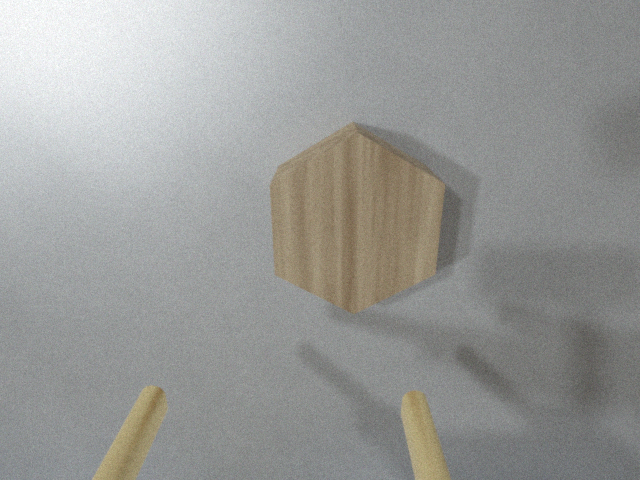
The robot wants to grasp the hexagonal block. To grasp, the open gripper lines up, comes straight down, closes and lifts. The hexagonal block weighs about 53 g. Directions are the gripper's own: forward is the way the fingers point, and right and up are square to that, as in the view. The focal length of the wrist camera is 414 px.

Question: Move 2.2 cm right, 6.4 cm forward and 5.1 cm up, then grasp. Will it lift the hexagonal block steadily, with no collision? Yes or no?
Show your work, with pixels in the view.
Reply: Open fingertips: (265, 172) and (441, 175)
Their height above the table: 0.9 cm
Way in: clear.
The fingers overlap it by 2.1 cm from their tips.
Width at the pads: 5.8 cm
Once gripped, the pads press on it head-on.
Weight: about 53 g
Center of mass: (353, 217), 1.6 cm horizontally from the middle of where it's gripped
The pads can hold that.
Answer: Yes

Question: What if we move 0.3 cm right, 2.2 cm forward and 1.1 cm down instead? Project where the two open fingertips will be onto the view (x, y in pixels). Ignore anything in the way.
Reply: (203, 377) and (396, 381)
